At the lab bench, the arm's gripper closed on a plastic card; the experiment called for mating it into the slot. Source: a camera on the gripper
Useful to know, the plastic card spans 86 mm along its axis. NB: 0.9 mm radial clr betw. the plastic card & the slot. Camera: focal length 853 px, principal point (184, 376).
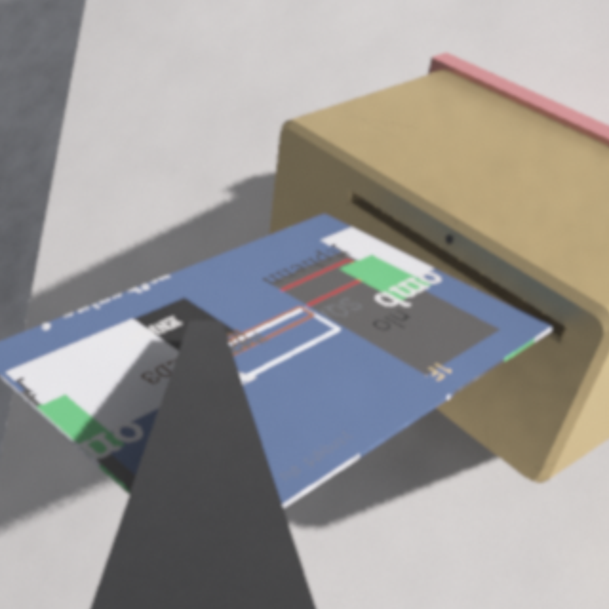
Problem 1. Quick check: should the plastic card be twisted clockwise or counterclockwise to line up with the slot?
clockwise

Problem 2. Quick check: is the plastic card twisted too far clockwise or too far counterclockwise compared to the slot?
counterclockwise

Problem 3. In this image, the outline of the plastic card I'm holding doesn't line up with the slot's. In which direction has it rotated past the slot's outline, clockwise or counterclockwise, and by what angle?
Counterclockwise, 3°.

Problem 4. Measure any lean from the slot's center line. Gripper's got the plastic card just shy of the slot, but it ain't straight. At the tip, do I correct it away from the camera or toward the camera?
Toward
